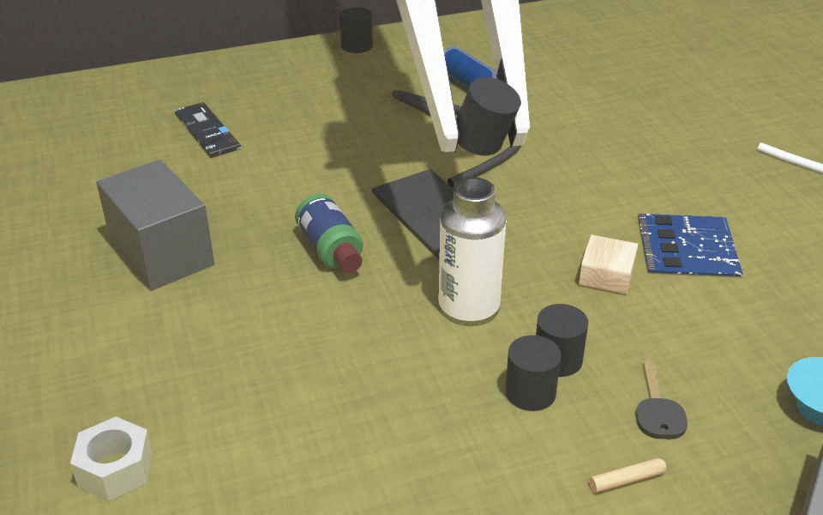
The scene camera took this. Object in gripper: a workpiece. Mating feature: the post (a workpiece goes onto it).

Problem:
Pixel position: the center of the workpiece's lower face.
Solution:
(476, 137)

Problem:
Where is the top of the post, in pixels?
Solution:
(474, 188)

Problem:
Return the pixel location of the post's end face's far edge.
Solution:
(475, 177)

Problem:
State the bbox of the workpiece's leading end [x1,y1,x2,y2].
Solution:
[451, 119, 501, 156]

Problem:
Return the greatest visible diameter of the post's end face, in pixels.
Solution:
40

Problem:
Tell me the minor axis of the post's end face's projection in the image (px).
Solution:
23

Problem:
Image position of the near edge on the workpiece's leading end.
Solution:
(474, 154)

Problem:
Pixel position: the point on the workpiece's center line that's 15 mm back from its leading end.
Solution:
(486, 115)

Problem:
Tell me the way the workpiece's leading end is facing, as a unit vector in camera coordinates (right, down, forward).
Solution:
[-0.28, 0.64, 0.71]

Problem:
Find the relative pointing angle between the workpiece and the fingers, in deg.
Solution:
74.1

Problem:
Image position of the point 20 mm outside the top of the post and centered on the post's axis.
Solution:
(476, 155)

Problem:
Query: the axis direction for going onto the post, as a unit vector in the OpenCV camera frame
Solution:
[0.00, 0.78, 0.62]

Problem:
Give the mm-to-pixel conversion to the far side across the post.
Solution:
1.1

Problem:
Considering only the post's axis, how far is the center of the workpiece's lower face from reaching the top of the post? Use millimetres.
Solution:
30.2 mm

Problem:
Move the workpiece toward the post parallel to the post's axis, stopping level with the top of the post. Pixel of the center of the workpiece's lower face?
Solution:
(474, 187)

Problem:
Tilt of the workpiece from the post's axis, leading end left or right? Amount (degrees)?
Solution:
16.9° left

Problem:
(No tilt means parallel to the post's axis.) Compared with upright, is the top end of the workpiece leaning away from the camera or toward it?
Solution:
toward

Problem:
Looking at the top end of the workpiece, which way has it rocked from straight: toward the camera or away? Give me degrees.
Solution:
Toward the camera, 8.3°

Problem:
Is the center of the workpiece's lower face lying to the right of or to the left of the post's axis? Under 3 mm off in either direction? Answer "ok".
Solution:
ok

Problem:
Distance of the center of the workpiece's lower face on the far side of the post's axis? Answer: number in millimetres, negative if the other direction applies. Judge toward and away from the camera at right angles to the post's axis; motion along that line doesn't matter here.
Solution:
0.8

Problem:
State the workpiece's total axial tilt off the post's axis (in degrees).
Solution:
18.7
